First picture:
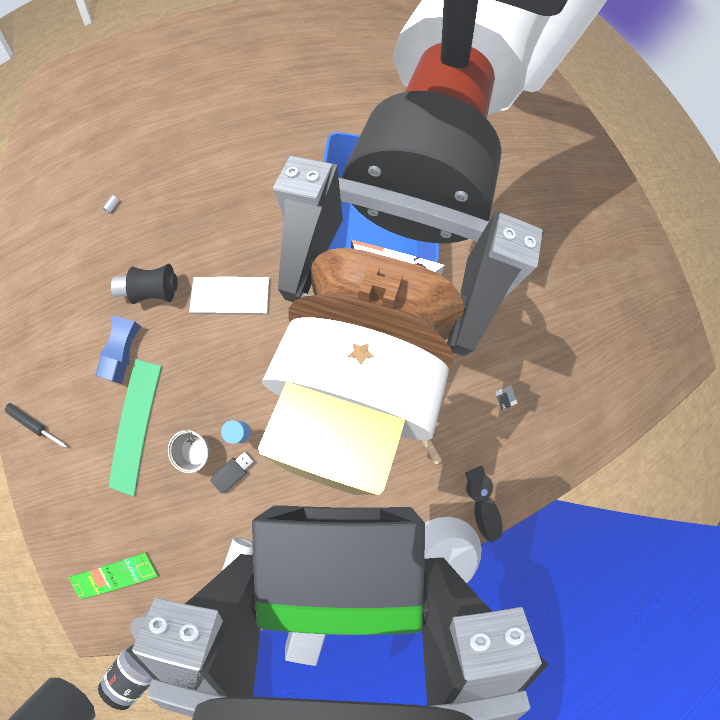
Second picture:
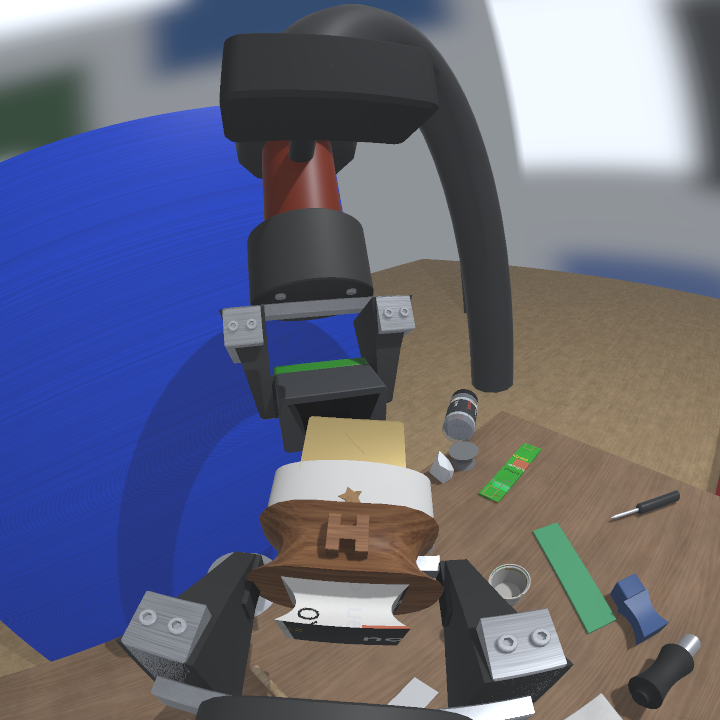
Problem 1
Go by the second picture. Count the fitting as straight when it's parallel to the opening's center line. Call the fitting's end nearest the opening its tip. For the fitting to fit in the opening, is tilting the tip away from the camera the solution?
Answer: Yes

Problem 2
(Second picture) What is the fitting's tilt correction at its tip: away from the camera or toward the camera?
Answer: The tip needs 7° away from the camera.

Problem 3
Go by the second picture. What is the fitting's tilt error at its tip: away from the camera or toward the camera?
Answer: The tip is off by 7° toward the camera.

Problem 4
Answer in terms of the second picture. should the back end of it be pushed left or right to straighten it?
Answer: right

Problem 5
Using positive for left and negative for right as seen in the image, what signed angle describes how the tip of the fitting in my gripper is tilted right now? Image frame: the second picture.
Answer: -22°

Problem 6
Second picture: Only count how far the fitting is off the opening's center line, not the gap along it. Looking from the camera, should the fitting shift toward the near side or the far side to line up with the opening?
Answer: Near side

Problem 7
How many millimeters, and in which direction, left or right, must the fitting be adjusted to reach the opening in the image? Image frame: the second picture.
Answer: 5.3 mm, left
